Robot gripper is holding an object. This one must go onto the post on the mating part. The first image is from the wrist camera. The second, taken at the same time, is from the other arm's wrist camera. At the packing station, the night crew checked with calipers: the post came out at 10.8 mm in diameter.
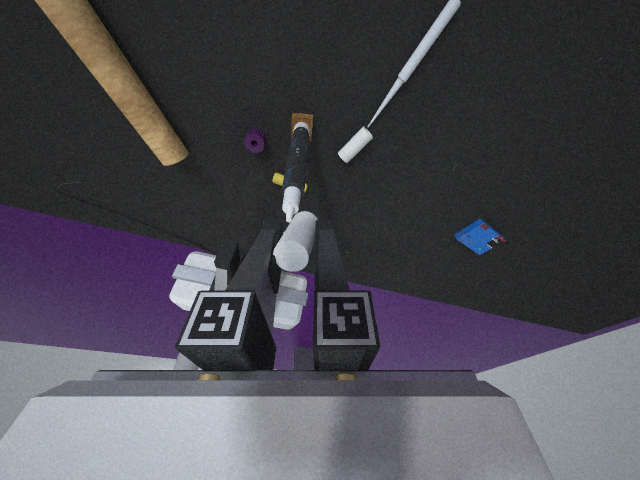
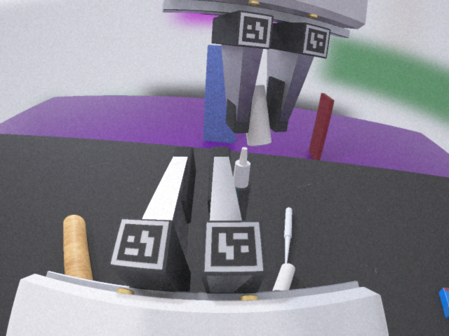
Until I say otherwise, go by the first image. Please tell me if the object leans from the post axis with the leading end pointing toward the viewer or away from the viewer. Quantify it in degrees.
18.1 degrees away

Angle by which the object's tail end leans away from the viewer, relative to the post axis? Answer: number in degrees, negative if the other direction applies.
-18.1
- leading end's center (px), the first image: [305, 223]
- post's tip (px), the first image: [288, 220]
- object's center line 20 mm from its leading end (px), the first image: [298, 239]
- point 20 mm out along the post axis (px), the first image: [285, 245]
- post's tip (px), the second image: [244, 148]
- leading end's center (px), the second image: [259, 143]
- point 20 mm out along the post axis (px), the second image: [248, 118]
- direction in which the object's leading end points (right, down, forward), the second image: [0.14, 0.96, 0.23]
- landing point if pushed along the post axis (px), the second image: [258, 147]
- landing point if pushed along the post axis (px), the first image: [305, 220]
